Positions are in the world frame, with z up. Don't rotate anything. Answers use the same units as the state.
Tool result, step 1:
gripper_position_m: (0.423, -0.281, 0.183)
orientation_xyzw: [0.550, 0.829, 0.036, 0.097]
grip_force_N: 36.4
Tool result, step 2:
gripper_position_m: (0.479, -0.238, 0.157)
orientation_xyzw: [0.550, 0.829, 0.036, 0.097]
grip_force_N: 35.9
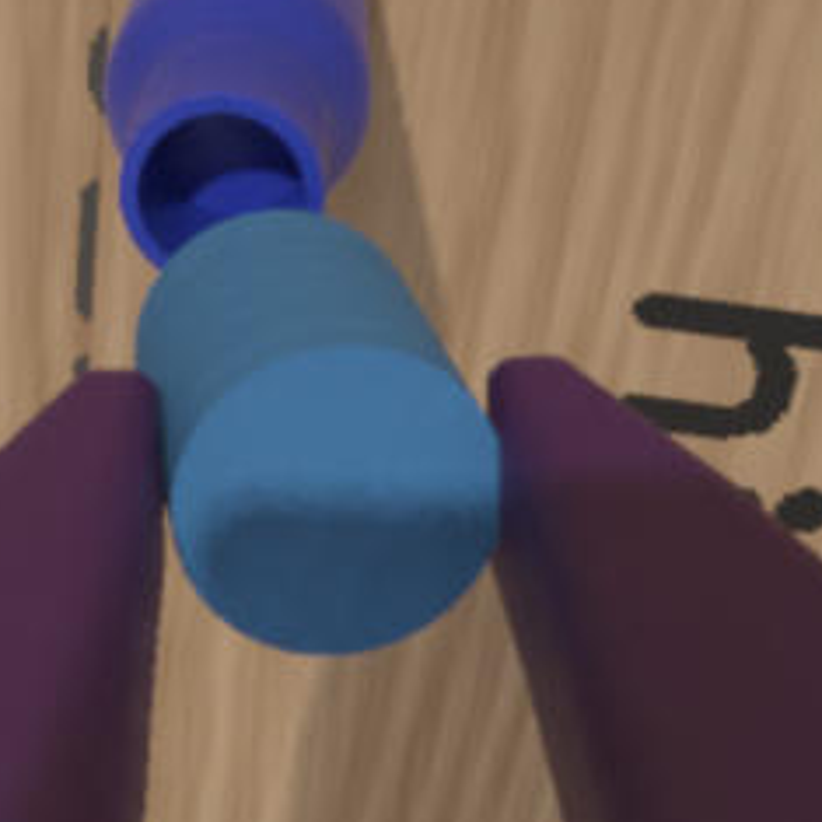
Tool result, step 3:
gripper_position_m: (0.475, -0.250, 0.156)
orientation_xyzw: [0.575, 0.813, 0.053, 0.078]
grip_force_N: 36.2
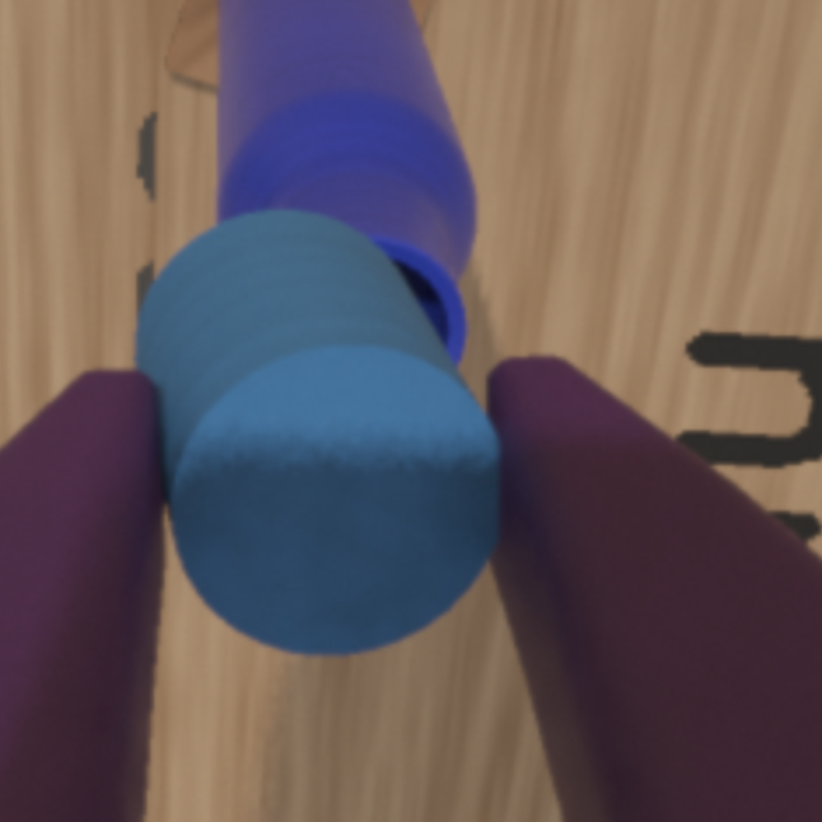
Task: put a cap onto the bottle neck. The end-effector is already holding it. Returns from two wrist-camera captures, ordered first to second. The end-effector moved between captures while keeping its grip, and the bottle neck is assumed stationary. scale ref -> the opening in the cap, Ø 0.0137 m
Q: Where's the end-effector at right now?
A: (0.475, -0.250, 0.156)
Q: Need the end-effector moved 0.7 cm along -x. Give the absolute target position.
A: (0.468, -0.250, 0.156)
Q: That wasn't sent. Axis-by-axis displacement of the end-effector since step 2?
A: (-0.004, -0.012, -0.001)
